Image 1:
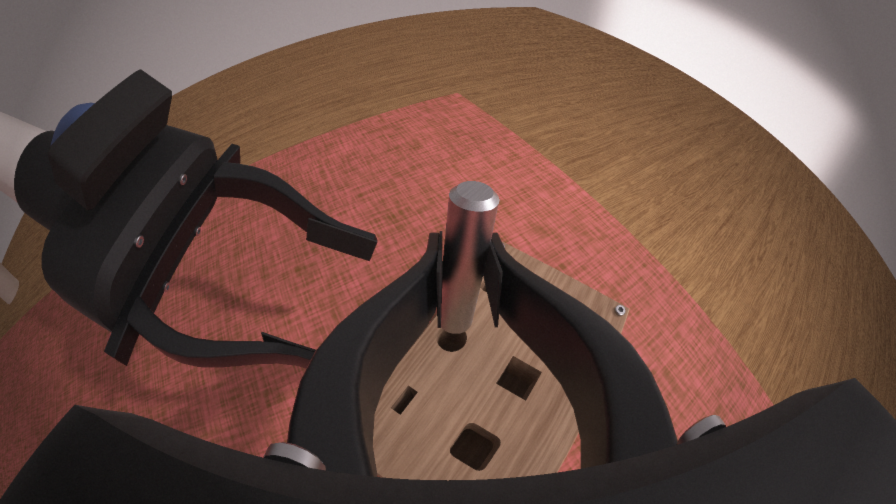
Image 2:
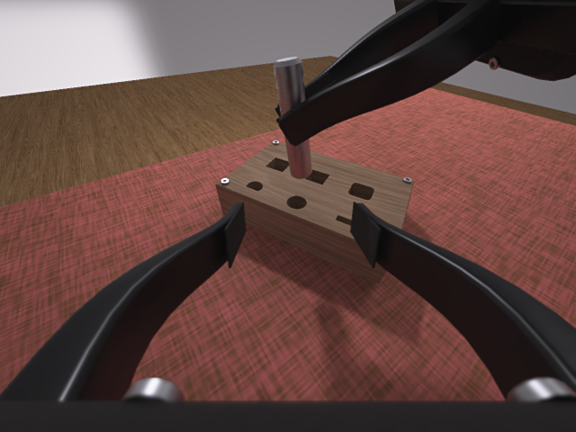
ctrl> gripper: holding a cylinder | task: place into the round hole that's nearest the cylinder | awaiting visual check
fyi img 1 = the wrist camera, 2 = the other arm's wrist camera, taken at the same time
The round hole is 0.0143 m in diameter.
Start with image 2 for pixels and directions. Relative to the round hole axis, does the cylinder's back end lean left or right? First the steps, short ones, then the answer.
Tip at [301, 174]
50 mm back along its center line: [290, 87]
If it were straight, that would be at [308, 87]
The difference has a component of 17.8 px left
At about 2.05 px/mm, that's 17.8 / 2.05 = 8.7 mm
Its back end leans asin(8.7 / 50) = 10° that way, so its tip points right
=> Left
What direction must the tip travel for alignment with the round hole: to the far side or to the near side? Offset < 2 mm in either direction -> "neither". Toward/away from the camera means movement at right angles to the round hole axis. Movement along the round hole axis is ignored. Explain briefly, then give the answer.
Image 2: tip at [301, 174], round hole at [296, 202]
Image 1: tip at [454, 321], round hole at [451, 337]
Let g be the gap along the axis, d the offset away from image 2's camera, and s the offset to the right in image 2
s ≈ 2.0 mm
In image 2 it looks 17.8 mm out along the axis: 0.75 g + 0.66 d - 0.01 s = 17.8
In image 1 it looks 1.0 mm across the axis (right is positive): 0.99 d - 0.14 s = 1.0
Solving: g = 22.6 mm, d = 1.3 mm
=> neither
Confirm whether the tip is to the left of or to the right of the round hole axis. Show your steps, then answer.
Tip at [301, 174], round hole at [296, 202]
Gap along the axis ≈ 22.5 mm
Pushed straight in, it lands at [299, 201]
Its miss has a component of 2.8 px right
Scale that way ≈ 1.4 px/mm
Offset = 2.8 / 1.4 = 2.0 mm
=> Right
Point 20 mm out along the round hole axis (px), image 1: [452, 319]
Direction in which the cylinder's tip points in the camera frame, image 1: [-0.08, 0.72, 0.69]
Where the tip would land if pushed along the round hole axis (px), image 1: [453, 341]
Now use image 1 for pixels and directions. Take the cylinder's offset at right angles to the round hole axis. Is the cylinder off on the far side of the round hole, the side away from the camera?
No
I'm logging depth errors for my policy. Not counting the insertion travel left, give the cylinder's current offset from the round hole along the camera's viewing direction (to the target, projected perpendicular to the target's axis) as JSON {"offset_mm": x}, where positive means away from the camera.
{"offset_mm": -2.2}
